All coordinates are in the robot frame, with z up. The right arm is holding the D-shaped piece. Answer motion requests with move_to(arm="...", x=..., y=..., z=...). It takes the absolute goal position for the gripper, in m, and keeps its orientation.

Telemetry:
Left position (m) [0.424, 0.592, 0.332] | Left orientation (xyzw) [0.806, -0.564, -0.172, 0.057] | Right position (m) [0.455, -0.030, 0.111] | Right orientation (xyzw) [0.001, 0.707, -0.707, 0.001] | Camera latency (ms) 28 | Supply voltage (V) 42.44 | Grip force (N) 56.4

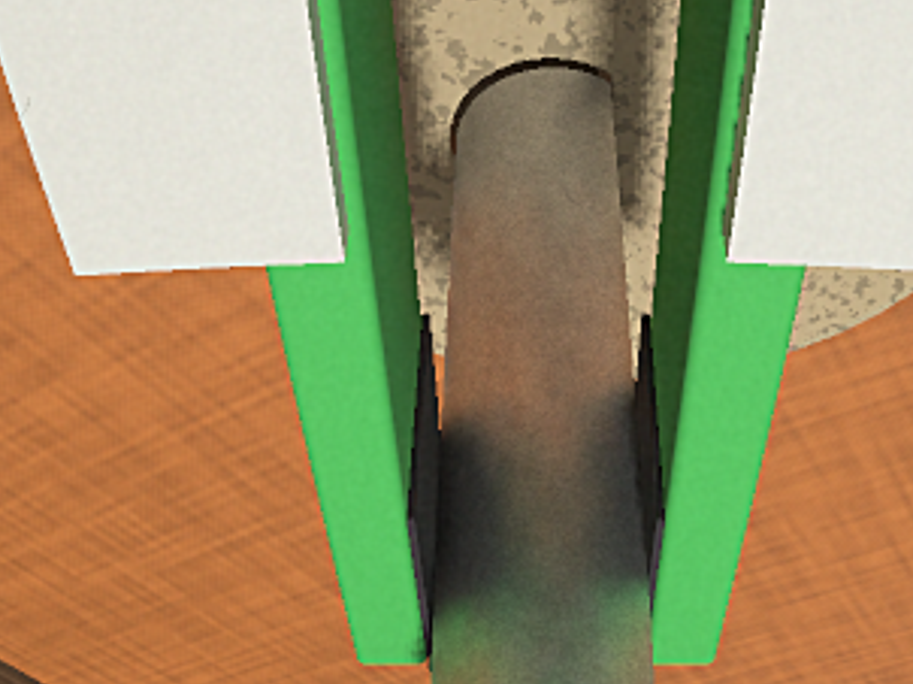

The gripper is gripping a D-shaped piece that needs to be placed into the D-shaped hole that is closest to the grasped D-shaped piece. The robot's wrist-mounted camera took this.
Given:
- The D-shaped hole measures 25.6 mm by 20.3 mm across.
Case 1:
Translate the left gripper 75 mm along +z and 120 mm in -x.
move_to(arm="left", x=0.304, y=0.592, z=0.407)

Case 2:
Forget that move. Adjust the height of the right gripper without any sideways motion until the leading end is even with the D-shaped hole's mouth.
move_to(arm="right", x=0.455, y=-0.030, z=0.110)
